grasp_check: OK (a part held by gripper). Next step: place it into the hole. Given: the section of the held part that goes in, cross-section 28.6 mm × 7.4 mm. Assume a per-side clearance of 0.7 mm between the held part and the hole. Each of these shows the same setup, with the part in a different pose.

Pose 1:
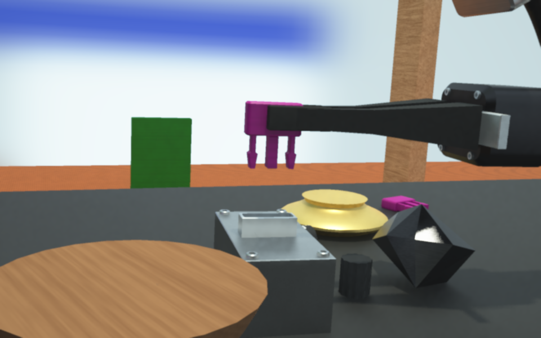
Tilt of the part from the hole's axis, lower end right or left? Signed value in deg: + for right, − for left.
0
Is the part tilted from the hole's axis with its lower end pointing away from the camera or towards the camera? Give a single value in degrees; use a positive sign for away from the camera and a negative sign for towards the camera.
0
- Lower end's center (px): (270, 167)
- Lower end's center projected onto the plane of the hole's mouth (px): (268, 215)
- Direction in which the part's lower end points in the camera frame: [-0.05, 0.98, 0.17]

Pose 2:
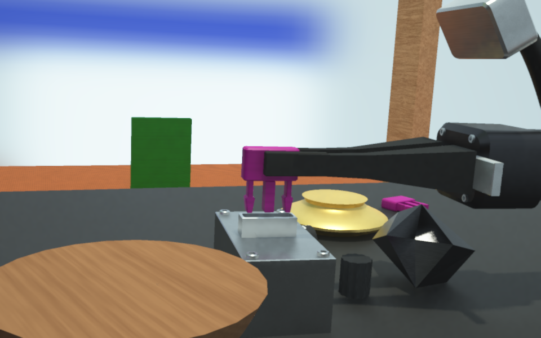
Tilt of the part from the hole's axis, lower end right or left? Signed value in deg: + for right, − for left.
0
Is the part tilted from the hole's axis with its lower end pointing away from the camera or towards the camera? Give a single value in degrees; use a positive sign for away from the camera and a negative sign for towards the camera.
0
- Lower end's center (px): (267, 211)
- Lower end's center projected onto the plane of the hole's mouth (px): (267, 215)
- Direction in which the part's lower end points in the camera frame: [-0.05, 0.98, 0.18]

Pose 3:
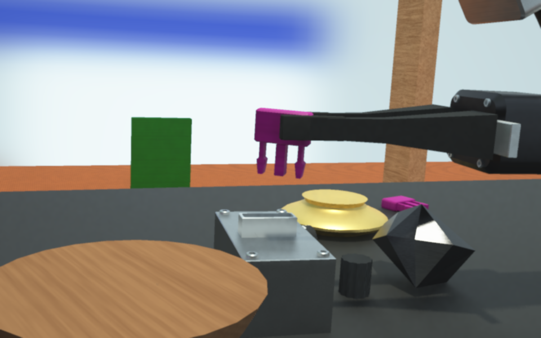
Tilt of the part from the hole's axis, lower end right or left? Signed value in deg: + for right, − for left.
-1
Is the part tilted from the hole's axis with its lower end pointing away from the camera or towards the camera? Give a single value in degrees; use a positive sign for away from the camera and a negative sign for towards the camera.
3
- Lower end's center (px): (280, 174)
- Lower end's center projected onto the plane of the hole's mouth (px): (277, 214)
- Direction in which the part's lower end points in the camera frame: [-0.06, 0.97, 0.22]

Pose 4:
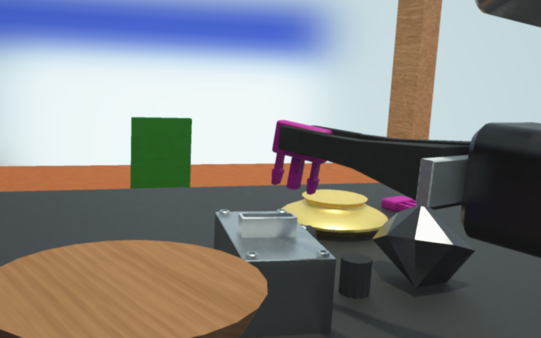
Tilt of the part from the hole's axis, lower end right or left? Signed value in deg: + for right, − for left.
-6
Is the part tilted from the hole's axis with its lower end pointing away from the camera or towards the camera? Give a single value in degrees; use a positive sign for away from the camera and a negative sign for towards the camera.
2
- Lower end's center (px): (293, 188)
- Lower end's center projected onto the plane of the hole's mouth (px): (291, 215)
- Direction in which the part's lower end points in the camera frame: [-0.16, 0.96, 0.21]

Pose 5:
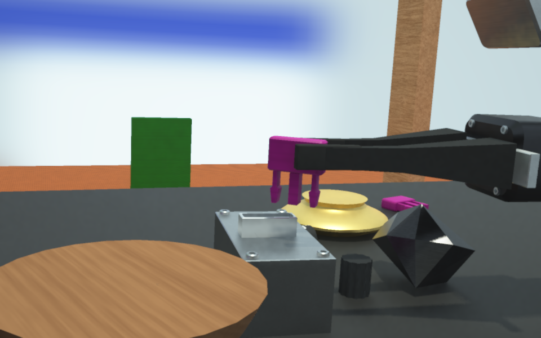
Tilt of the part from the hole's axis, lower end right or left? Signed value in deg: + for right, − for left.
0
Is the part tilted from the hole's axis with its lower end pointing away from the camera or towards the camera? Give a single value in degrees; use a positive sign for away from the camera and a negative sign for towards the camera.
0
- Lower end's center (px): (294, 203)
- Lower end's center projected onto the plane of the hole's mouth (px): (293, 219)
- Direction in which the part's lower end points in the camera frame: [-0.05, 0.98, 0.18]

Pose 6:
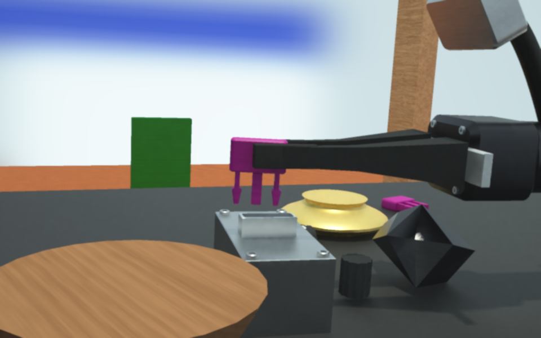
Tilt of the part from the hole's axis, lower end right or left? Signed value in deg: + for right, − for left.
0
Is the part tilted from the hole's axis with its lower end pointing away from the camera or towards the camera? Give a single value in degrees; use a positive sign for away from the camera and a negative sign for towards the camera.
0
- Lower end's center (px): (255, 203)
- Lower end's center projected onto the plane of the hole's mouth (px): (255, 215)
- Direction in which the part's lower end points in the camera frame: [-0.06, 0.98, 0.18]

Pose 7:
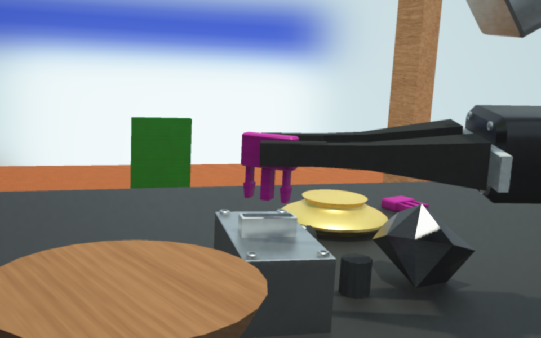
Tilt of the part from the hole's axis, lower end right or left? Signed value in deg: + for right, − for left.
0
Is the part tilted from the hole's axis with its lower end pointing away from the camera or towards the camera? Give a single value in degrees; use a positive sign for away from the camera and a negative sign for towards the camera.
0
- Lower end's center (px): (266, 199)
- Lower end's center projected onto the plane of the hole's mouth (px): (265, 216)
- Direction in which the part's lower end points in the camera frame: [-0.05, 0.98, 0.18]

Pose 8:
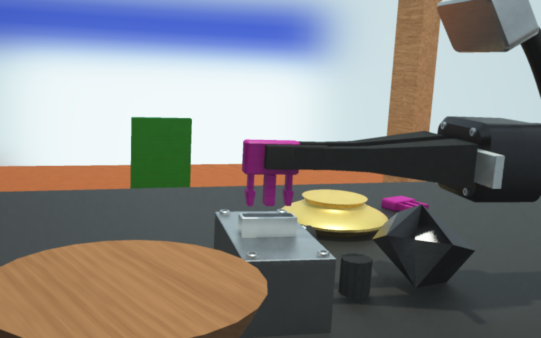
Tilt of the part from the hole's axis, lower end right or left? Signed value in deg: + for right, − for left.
0
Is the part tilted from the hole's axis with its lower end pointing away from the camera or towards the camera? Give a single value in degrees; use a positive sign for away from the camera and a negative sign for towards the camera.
0
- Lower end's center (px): (268, 204)
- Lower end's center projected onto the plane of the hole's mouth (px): (267, 215)
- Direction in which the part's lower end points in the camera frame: [-0.05, 0.98, 0.18]
